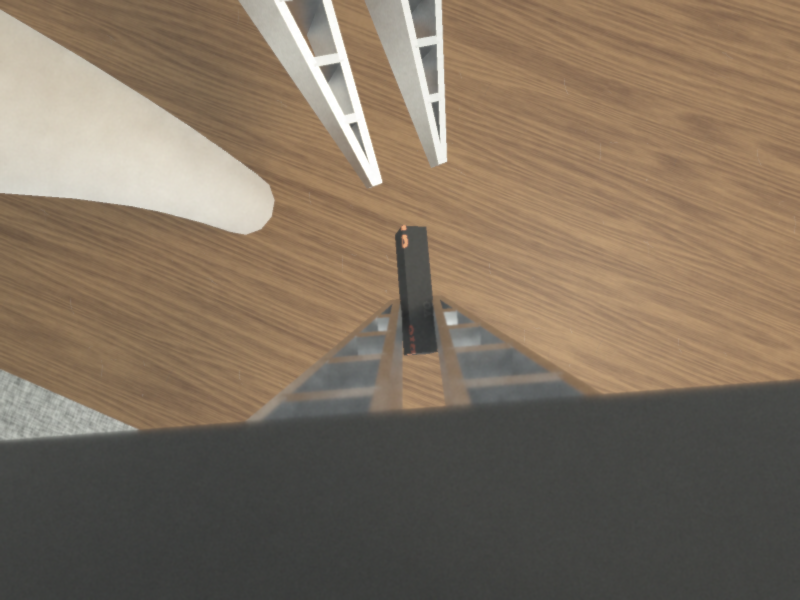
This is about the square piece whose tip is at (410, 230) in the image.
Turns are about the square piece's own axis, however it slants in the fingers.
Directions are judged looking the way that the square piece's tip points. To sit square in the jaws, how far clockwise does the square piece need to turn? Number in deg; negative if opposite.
-21

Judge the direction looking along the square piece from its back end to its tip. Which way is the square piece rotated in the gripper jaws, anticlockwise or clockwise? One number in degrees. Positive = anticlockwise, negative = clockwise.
-21
